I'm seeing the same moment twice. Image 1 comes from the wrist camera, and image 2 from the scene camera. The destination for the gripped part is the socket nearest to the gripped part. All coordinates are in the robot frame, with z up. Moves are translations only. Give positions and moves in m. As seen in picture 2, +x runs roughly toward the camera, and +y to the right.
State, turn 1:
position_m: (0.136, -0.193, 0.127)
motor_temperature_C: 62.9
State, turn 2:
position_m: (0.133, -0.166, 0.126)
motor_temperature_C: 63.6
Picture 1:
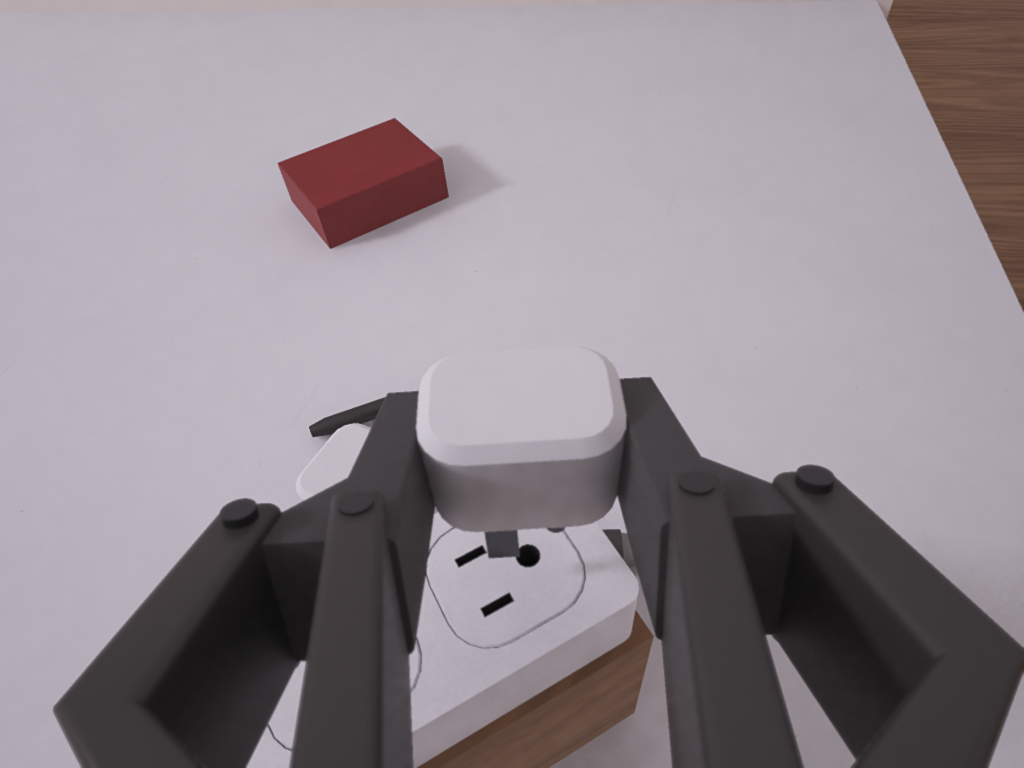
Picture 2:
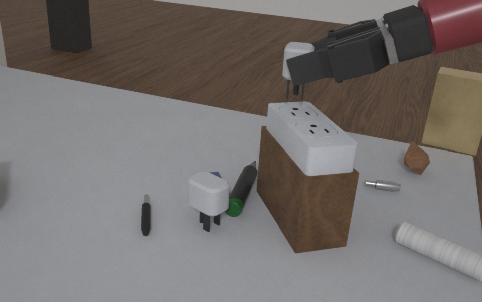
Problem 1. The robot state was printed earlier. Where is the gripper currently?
(0.133, -0.166, 0.126)
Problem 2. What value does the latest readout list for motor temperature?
63.6 C
